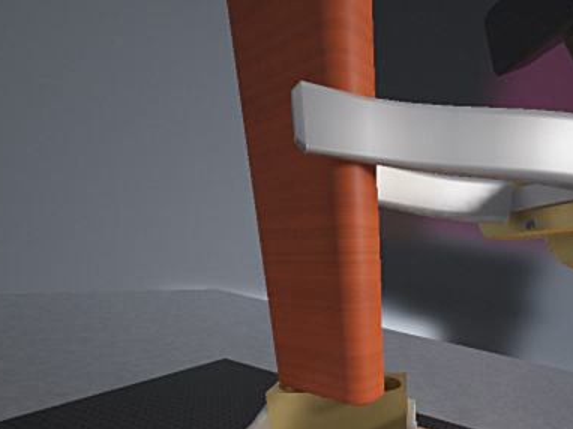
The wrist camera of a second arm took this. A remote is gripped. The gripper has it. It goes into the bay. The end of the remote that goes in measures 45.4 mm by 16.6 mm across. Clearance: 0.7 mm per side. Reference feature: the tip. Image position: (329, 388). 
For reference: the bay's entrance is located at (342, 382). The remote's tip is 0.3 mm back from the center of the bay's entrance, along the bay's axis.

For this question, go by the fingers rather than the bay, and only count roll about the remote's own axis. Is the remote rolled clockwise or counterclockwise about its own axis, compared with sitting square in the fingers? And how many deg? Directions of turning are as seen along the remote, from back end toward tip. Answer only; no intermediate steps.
30° counterclockwise

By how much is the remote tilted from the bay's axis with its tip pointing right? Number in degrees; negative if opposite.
1

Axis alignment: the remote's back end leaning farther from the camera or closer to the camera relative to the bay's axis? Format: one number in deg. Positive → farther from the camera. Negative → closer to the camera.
-1

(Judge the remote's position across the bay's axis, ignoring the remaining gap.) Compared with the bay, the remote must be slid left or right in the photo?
Right

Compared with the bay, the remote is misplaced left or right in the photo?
Left

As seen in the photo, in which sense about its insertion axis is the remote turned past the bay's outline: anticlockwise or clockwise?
clockwise

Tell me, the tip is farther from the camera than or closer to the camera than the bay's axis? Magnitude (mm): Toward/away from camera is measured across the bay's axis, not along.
6.8 mm closer
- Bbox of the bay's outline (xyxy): [280, 374, 400, 390]
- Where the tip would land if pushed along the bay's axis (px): (329, 389)
